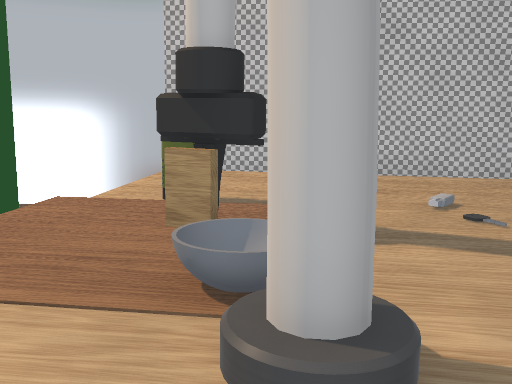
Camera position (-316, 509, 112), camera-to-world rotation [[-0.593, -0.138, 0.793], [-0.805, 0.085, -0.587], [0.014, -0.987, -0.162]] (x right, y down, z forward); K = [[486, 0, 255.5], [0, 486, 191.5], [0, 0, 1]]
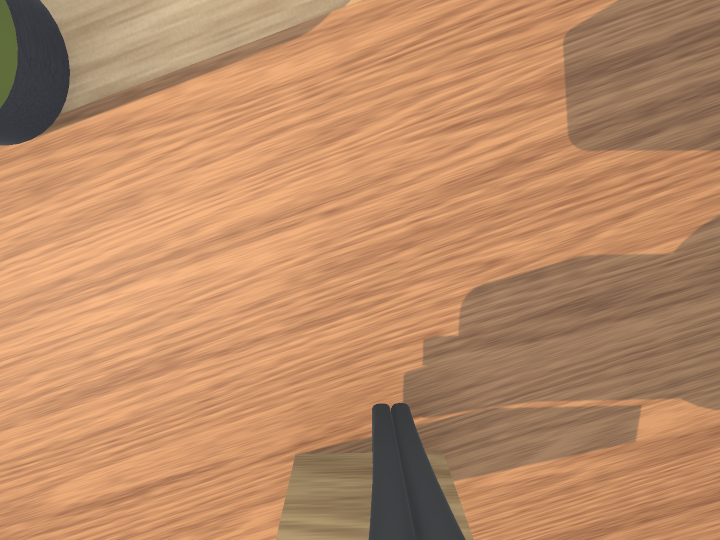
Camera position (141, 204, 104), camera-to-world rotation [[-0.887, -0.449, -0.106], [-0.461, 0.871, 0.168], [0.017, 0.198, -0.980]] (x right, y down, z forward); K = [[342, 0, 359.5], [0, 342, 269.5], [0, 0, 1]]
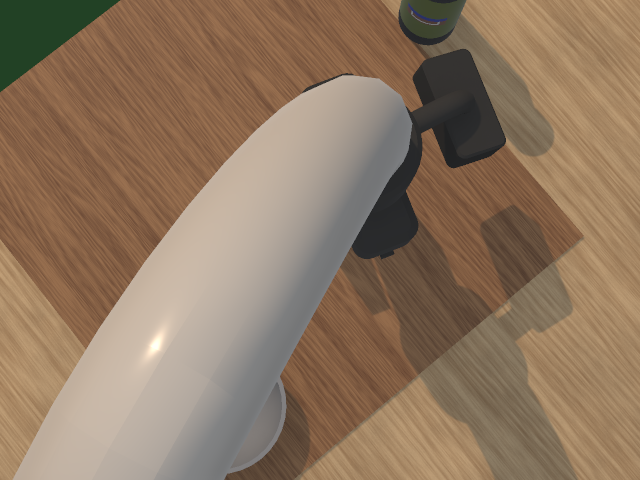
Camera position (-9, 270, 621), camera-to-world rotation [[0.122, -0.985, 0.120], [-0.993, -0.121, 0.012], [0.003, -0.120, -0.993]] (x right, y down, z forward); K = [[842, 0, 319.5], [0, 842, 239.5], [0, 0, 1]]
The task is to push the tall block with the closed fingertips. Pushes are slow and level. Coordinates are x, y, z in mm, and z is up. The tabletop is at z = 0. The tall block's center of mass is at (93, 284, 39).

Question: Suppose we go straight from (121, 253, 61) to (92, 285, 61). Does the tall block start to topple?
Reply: Yes.
